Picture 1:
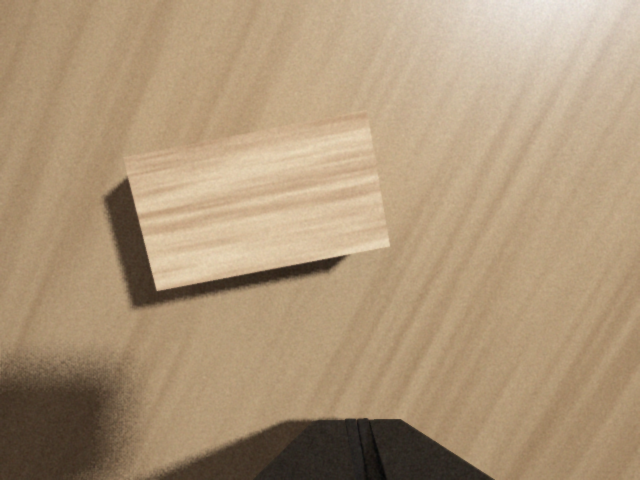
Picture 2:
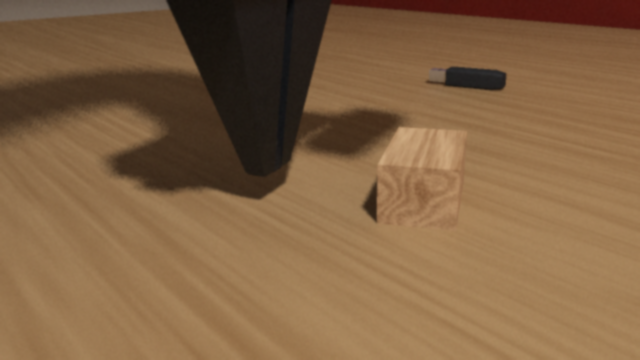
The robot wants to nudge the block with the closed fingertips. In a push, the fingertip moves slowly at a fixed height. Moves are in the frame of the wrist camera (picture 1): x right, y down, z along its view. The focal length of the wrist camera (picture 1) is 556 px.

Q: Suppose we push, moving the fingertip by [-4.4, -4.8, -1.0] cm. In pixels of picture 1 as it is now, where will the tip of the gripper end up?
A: [133, 208]

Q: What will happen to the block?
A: It slides, and turns clockwise by about 40° (seen from above).
